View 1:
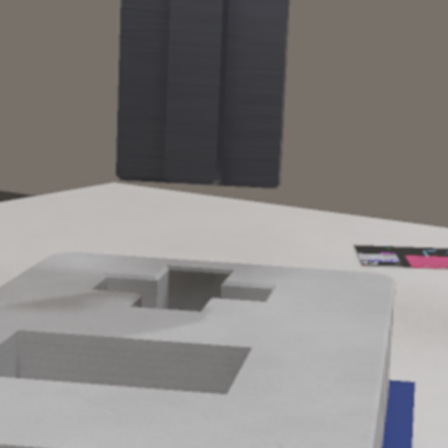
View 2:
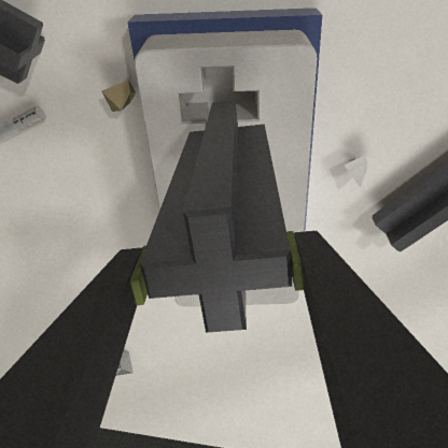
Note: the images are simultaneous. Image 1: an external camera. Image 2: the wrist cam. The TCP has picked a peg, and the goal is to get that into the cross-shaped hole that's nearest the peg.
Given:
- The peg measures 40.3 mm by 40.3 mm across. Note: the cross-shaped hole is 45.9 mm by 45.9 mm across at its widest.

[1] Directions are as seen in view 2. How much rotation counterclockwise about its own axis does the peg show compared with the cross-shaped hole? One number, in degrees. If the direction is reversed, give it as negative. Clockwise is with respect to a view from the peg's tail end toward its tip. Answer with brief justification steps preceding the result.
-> Across its tip, its midline runs from (193, 141) to (263, 134)
Matched to the cross-shaped hole, that would run from (193, 139) to (263, 137)
So it's rolled about 4° counterclockwise
Answer: 4

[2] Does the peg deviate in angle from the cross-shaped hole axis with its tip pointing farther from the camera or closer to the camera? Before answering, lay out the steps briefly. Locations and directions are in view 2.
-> If it were straight, the peg would be seen about 26° from end-on
It's seen about 17° from end-on
Its tail end leans 26 - 17 = 9° closer to the camera, so its tip points farther from the camera
Answer: Farther

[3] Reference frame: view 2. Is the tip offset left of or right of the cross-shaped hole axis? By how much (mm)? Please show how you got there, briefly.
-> Tip at (228, 138), cross-shaped hole at (218, 107)
Gap along the axis ≈ 28.3 mm
Pushed straight in, it lands at (228, 117)
Its miss has a component of 10.1 px right
Scale that way ≈ 1.69 px/mm
Offset = 10.1 / 1.69 = 6.0 mm
Answer: Right, 6.0 mm

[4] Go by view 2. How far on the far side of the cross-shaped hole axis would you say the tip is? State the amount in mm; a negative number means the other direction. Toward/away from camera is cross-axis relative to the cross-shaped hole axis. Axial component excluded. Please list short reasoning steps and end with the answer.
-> View 2: tip at (228, 138), cross-shaped hole at (218, 107)
View 1: tip at (199, 184), cross-shaped hole at (182, 286)
Let g be the gap along the axis, d the offset away from view 2's camera, and s the offset to the right in view 2
s ≈ 6.0 mm
In view 2 it looks 15.8 mm out along the axis: 0.37 g + 0.93 d - 0.03 s = 15.8
In view 1 it looks 25.7 mm out along the axis: 0.97 g - 0.23 d - 0.07 s = 25.7
Solving: g = 28.3 mm, d = 5.9 mm
Answer: 5.9

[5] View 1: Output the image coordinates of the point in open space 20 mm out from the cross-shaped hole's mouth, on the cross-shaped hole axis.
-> (183, 211)

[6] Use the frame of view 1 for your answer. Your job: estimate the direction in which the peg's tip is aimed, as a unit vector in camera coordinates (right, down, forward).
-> [-0.05, 0.99, 0.13]

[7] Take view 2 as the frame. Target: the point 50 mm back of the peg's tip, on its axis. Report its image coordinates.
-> (225, 172)

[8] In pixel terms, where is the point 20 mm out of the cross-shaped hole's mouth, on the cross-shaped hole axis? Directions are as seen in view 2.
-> (218, 121)

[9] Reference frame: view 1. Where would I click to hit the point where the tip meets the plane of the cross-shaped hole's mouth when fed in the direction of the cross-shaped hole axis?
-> (197, 293)

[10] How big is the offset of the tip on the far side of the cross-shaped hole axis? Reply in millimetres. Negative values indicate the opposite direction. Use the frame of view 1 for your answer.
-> -7.4
